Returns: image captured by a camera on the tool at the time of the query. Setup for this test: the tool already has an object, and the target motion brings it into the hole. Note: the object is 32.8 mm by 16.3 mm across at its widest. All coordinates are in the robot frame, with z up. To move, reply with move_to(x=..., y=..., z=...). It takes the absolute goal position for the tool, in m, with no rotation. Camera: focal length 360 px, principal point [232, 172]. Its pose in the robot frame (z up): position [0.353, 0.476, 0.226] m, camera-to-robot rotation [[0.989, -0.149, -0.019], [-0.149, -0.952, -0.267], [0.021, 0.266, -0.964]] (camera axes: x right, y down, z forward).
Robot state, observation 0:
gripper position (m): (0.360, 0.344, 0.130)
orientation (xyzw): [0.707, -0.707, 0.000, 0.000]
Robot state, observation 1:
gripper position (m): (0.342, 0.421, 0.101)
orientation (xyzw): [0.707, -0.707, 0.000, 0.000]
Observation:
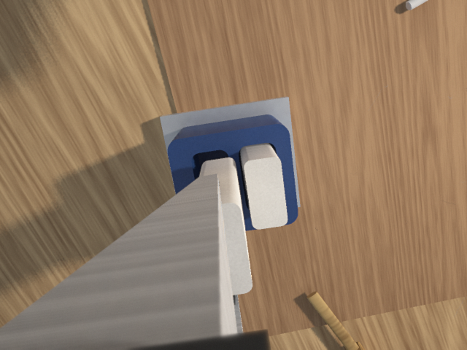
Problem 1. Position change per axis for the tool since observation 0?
(-0.018, 0.077, -0.029)
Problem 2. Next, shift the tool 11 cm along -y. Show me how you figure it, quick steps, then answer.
Now at (0.342, 0.421, 0.101)
Move by (0.000, -0.110, 0.000)
x: 0.342 + 0.000 = 0.342
y: 0.421 - 0.110 = 0.311
z: 0.101 + 0.000 = 0.101
So: move_to(x=0.342, y=0.311, z=0.101)
